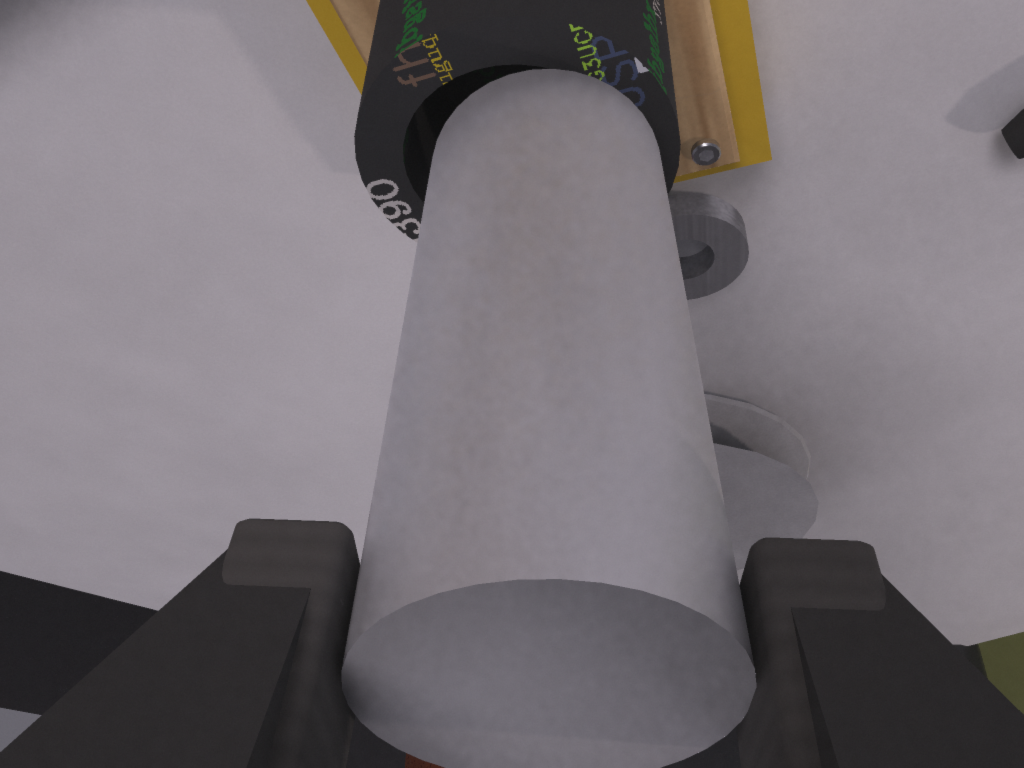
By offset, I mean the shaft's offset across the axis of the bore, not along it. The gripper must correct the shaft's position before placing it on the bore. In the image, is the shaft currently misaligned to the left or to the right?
To the right

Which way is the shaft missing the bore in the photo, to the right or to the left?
It's missing it to the right.

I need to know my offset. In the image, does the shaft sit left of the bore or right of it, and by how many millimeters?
Right of it, 4 mm

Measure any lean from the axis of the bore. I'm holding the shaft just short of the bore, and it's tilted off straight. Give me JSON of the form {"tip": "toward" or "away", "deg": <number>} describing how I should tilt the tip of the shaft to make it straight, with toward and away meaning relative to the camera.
{"tip": "toward", "deg": 11}

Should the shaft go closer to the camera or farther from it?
Farther

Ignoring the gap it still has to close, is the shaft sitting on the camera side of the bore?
Yes

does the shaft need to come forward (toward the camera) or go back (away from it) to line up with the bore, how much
back, 2 mm
